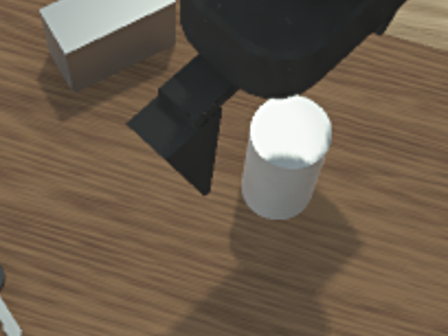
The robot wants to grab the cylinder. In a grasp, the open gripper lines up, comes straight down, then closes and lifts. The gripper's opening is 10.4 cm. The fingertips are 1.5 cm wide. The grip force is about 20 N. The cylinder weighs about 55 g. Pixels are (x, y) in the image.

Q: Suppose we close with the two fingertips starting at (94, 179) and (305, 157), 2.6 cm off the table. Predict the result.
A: A finger hits the cylinder on the way in.
